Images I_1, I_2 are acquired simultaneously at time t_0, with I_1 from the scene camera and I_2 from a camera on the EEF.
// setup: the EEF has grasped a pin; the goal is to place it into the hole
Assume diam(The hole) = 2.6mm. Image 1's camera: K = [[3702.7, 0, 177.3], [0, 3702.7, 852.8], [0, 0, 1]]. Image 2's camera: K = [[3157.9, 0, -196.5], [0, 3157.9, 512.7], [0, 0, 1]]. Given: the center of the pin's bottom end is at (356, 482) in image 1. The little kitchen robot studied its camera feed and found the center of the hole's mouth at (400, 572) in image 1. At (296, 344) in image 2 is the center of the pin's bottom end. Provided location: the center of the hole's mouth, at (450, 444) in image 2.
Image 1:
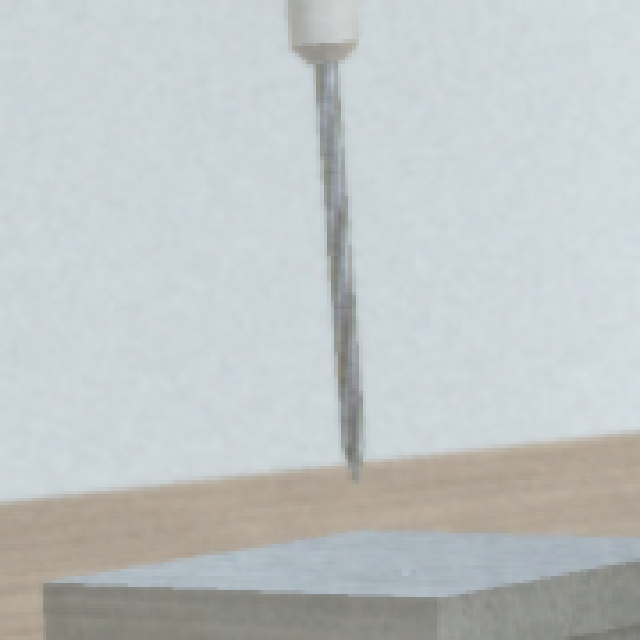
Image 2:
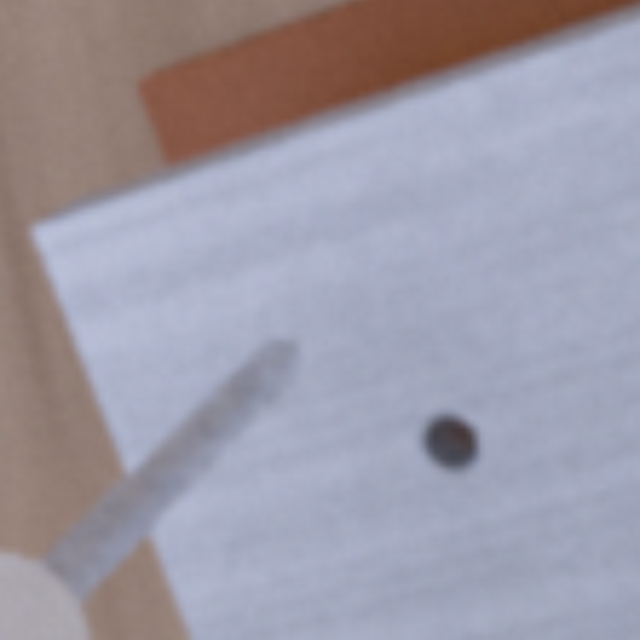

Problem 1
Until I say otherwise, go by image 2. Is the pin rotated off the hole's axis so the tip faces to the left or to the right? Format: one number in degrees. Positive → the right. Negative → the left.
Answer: -2.1

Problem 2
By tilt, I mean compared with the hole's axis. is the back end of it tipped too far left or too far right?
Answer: right

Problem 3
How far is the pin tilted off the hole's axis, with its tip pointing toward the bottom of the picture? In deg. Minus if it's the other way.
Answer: 1.0

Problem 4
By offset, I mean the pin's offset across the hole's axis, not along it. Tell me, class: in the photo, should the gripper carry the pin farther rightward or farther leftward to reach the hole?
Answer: It should carry it farther rightward.

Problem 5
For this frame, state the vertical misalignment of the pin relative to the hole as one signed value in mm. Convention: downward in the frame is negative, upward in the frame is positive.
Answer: +6.6 mm

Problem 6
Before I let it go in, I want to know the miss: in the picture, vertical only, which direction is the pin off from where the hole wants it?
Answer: Up
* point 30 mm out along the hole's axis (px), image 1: (387, 229)
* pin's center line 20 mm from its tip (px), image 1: (339, 248)
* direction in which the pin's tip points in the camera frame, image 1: [0.08, 0.99, 0.15]
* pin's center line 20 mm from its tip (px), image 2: (157, 483)
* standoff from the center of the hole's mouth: 8.7 mm
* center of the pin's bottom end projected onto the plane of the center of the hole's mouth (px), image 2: (352, 291)
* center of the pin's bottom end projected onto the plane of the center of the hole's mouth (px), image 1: (360, 583)

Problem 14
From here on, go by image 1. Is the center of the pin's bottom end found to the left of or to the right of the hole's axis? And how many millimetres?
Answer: left, 3.5 mm
